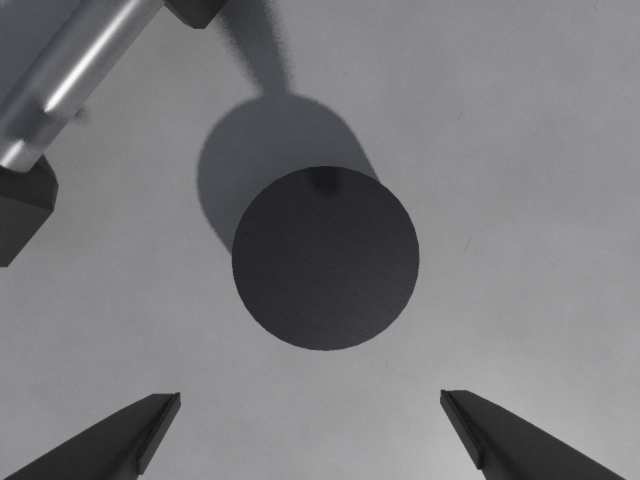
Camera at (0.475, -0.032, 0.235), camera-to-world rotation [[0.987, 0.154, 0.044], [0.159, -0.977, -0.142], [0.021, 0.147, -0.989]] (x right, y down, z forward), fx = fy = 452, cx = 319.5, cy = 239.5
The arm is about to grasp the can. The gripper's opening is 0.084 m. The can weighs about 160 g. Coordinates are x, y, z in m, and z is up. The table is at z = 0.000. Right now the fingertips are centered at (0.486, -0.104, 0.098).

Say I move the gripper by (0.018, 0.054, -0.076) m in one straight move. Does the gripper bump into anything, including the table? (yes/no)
yes
